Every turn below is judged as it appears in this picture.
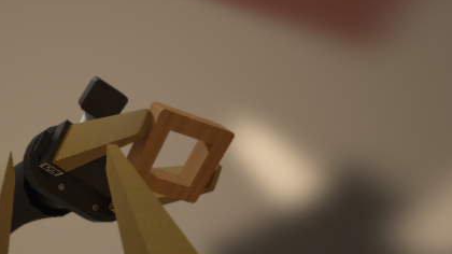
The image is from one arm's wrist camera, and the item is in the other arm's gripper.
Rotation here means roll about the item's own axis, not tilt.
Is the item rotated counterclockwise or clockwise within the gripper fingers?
Counterclockwise
